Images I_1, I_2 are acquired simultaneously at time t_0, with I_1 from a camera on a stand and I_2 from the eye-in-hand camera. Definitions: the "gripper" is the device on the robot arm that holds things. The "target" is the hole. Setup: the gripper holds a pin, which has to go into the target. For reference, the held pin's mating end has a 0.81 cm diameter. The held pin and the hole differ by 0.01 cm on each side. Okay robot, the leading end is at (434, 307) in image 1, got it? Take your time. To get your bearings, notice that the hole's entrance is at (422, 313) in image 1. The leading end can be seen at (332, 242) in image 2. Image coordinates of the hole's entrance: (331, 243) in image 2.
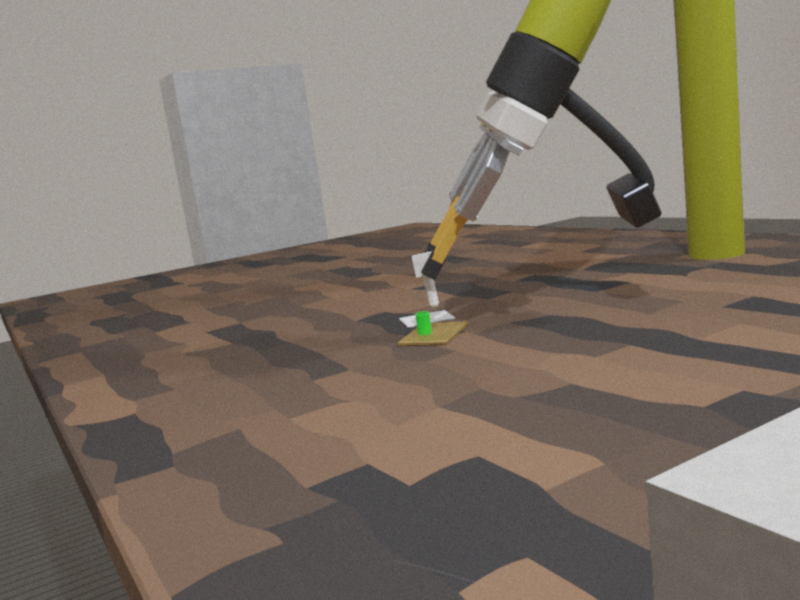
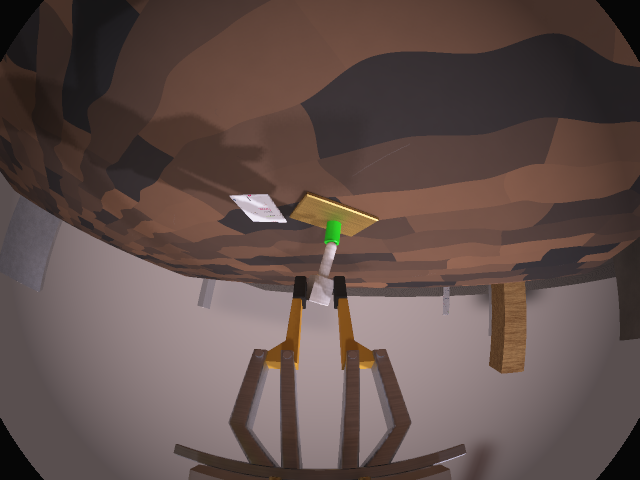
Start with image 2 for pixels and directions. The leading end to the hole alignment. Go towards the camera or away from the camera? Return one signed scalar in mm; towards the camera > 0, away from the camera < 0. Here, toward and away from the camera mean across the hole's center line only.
-11.2
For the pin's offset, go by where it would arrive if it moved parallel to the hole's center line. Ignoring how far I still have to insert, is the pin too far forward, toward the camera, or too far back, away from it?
It's too far forward.
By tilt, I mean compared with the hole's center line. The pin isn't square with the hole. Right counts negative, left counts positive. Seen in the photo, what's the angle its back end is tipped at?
8°
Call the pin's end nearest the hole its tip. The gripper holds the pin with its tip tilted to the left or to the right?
The tip is tilted to the right.
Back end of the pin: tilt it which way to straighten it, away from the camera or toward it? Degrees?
Toward the camera, 5°
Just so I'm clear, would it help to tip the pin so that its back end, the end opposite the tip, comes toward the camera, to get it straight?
Yes
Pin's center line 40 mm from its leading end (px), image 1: (424, 261)
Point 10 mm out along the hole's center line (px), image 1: (420, 301)
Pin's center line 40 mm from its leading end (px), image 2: (317, 293)
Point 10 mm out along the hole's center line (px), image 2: (330, 255)
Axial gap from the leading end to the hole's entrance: 3.4 mm
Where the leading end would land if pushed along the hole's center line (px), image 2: (333, 238)
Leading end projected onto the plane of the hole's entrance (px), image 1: (435, 311)
